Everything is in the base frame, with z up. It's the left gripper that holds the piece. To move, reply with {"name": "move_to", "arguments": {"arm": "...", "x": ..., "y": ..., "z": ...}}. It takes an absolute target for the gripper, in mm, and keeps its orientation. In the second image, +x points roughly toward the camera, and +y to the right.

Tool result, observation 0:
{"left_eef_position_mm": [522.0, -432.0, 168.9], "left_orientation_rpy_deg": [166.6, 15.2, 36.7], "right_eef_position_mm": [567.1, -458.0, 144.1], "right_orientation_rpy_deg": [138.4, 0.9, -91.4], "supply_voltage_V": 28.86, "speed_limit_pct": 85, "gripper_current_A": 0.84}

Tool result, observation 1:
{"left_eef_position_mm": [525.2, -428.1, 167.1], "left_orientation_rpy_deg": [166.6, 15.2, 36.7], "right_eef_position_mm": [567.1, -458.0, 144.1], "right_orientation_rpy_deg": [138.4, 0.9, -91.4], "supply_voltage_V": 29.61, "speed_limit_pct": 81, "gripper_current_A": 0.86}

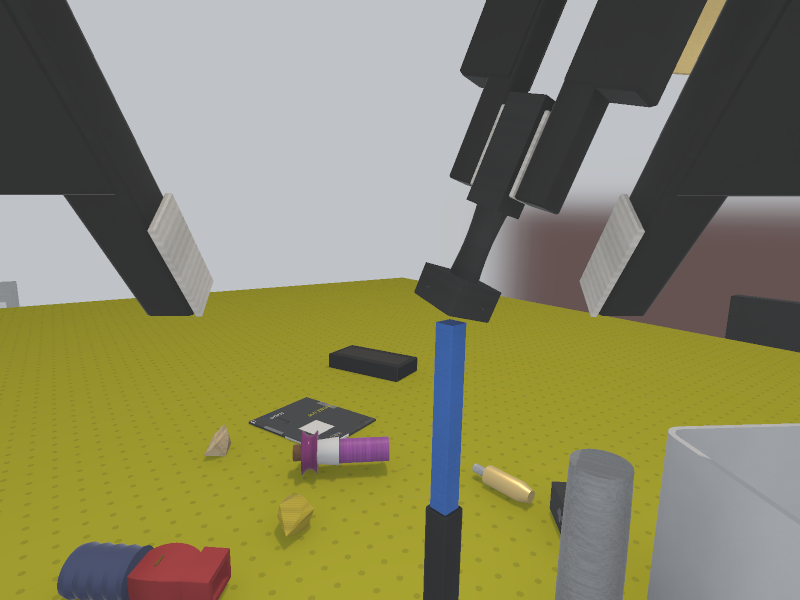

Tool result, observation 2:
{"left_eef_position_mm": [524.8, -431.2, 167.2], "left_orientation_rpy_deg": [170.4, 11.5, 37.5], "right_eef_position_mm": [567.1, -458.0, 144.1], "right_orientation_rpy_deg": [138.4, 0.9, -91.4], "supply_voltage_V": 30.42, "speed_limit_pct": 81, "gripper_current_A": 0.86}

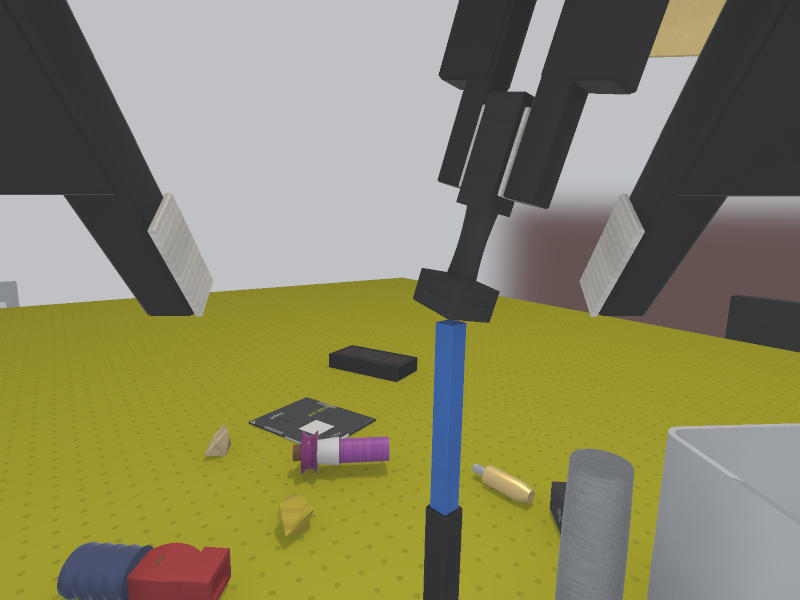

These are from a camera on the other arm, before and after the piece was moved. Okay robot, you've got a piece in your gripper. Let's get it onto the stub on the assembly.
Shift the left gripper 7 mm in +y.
{"name": "move_to", "arguments": {"arm": "left", "x": 524.8, "y": -424.2, "z": 167.2}}
